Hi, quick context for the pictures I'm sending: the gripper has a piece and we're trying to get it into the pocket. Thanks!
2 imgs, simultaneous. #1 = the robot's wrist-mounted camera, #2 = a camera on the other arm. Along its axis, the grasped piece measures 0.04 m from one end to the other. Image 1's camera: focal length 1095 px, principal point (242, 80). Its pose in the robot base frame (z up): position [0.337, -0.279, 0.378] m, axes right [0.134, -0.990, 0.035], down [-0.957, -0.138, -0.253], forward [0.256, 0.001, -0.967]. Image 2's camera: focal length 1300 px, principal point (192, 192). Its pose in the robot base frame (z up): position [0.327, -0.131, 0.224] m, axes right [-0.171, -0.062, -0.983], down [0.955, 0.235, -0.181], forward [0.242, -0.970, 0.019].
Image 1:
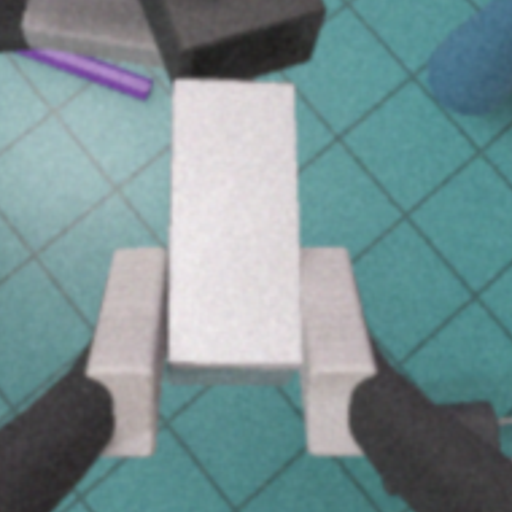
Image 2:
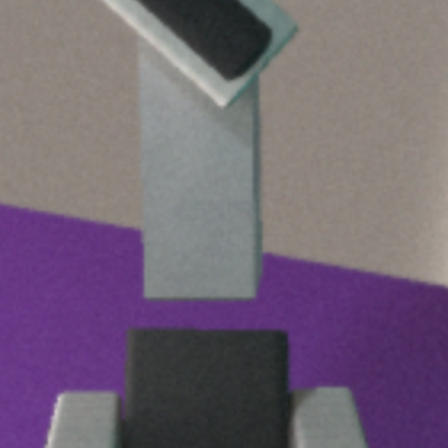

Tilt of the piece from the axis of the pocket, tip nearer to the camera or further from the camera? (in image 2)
Further

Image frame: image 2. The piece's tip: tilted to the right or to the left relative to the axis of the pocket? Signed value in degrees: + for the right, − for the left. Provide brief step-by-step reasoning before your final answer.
Tip at (206, 289)
20 mm back along its center line: (203, 119)
If it were straight, that would be at (210, 127)
The difference has a component of 7.3 px to the left
At about 8.39 px/mm, that's 7.3 / 8.39 = 0.9 mm
Its rear end leans asin(0.9 / 20) = 3° that way, so its tip points to the right
So: 3

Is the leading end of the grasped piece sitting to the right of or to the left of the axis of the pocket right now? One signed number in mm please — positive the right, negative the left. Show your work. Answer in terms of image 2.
Tip at (206, 289), pocket at (212, 342)
Gap along the axis ≈ 5.6 mm
Pushed straight in, it lands at (205, 336)
Its miss has a component of 7.8 px to the left
Scale that way ≈ 8.41 px/mm
Offset = 7.8 / 8.41 = 0.9 mm
So: -0.9

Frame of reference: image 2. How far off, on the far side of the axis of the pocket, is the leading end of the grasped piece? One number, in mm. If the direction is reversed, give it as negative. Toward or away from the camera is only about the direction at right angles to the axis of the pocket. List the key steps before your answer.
Image 2: tip at (206, 289), pocket at (212, 342)
Image 1: tip at (230, 97), pocket at (249, 56)
Let g be the gap along the axis, d the offset away from image 2's camera, and s the offset to the right in image 2
s ≈ -0.9 mm
In image 2 it looks 6.2 mm out along the axis: 0.99 g - 0.13 d = 6.2
In image 1 it looks -4.9 mm across the axis (right is positive): 0.98 d - 0.18 s = -4.9
Solving: g = 5.6 mm, d = -5.2 mm
So: -5.2
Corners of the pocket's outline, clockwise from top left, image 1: (197, 53), (309, 19), (297, 59), (193, 91)
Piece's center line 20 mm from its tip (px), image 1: (231, 229)
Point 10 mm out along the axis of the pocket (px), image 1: (274, 114)
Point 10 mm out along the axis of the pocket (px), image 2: (214, 261)
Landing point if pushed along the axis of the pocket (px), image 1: (217, 64)

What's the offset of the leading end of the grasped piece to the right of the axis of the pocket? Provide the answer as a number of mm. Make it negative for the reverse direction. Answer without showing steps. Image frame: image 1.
-4.9

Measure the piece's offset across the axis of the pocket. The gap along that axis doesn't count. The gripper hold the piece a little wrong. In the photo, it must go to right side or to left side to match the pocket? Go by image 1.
Right side
